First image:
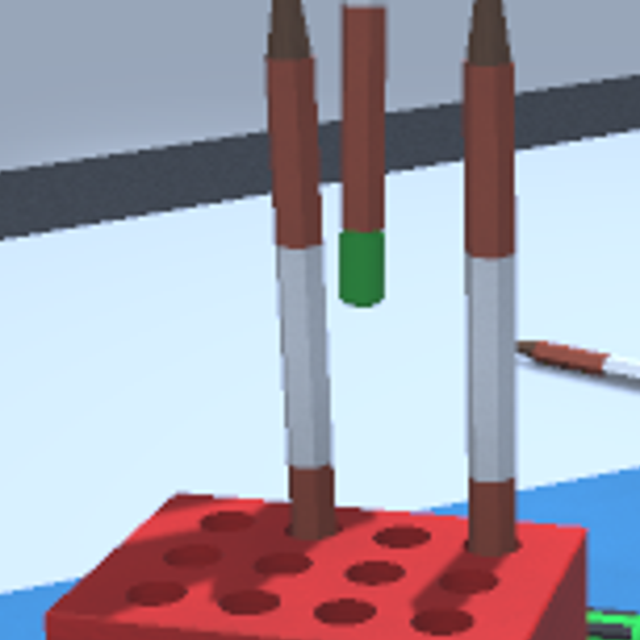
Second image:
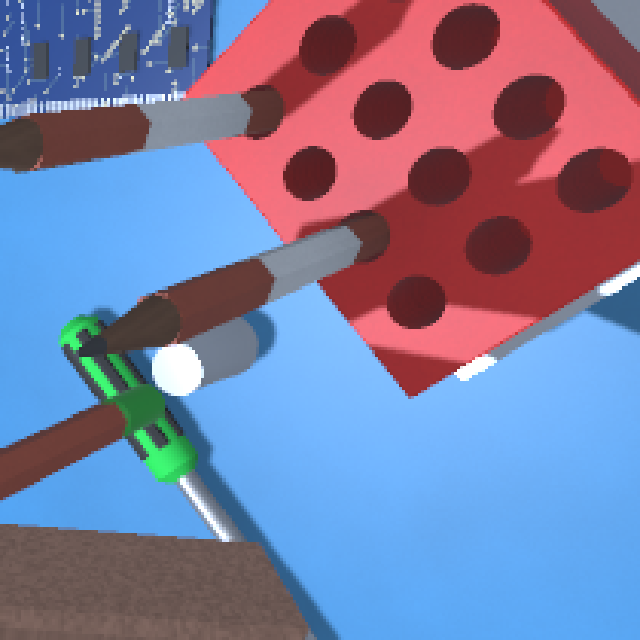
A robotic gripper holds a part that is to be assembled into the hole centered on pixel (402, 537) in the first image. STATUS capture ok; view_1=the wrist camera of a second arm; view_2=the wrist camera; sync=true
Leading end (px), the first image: (361, 303)
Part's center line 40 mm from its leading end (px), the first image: (363, 53)
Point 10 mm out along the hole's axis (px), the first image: (400, 476)
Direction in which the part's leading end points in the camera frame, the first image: [-0.03, 0.92, 0.39]
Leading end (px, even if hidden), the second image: (149, 402)
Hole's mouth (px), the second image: (309, 174)
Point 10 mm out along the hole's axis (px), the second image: (286, 179)
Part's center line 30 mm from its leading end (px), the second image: (46, 451)
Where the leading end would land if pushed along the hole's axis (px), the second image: (214, 368)
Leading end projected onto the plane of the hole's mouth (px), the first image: (367, 451)
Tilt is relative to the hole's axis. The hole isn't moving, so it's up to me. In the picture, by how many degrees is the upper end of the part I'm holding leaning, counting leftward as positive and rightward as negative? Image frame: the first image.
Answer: -3°
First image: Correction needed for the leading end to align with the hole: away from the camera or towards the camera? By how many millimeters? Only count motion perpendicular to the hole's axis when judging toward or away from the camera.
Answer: Towards, 39.4 mm
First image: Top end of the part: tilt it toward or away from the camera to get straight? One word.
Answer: toward
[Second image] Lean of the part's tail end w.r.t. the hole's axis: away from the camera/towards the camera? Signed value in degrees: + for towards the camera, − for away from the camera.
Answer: -4
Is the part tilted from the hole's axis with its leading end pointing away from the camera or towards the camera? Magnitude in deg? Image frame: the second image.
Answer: Towards, 4 deg
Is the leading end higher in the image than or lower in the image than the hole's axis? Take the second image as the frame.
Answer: Lower
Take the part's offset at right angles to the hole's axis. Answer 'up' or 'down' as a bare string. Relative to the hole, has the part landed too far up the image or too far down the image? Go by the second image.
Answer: down
